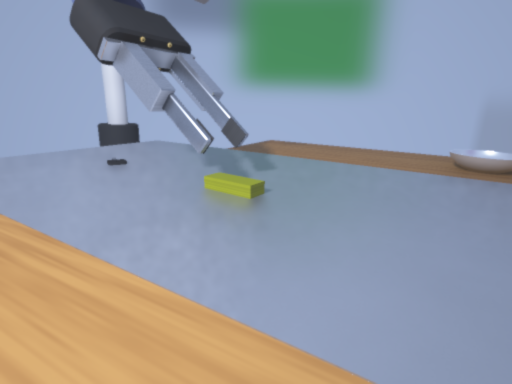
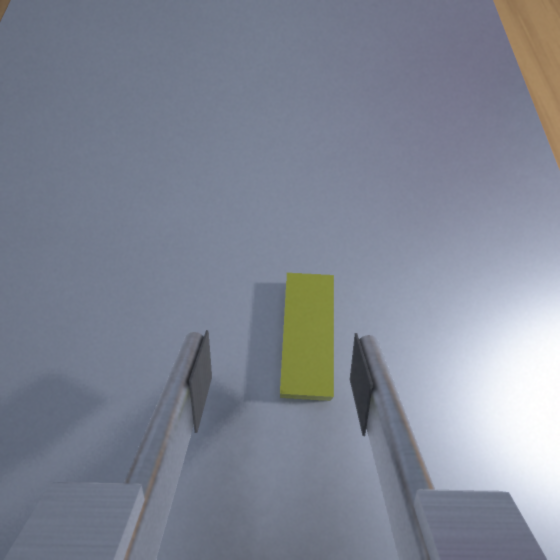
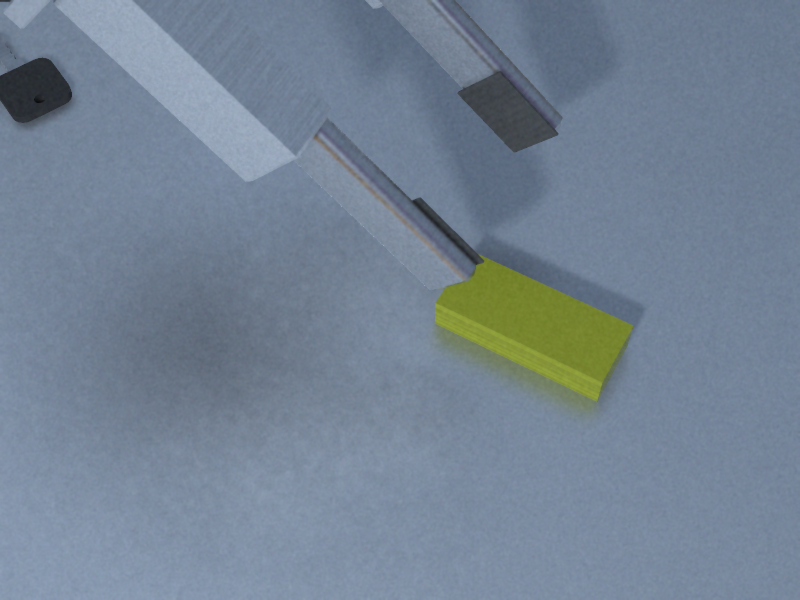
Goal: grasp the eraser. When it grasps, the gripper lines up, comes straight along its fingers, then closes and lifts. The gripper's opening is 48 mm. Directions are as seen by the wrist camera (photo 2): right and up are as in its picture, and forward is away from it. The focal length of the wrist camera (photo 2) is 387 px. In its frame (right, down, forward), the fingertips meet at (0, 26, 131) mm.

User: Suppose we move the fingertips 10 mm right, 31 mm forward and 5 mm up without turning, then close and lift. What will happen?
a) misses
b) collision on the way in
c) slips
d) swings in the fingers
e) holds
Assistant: e
